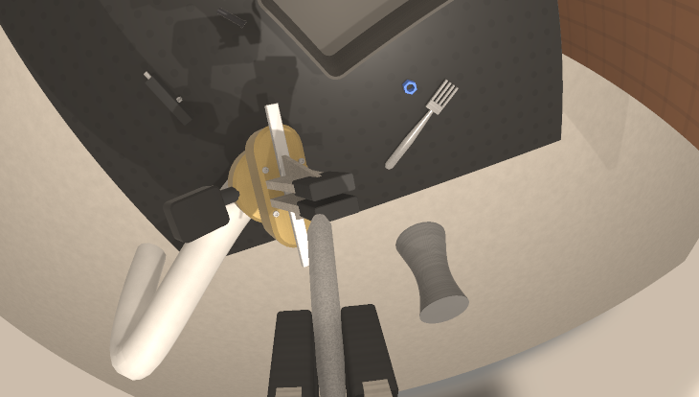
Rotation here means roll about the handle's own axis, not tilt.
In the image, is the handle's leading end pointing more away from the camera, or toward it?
Away

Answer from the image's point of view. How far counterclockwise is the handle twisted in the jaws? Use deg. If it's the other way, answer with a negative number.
-19

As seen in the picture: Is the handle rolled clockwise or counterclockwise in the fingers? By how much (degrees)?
19° clockwise

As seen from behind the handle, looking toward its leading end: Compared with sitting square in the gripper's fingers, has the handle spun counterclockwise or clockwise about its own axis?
Clockwise

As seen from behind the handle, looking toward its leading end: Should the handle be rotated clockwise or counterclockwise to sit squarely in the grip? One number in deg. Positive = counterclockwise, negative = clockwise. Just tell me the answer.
19
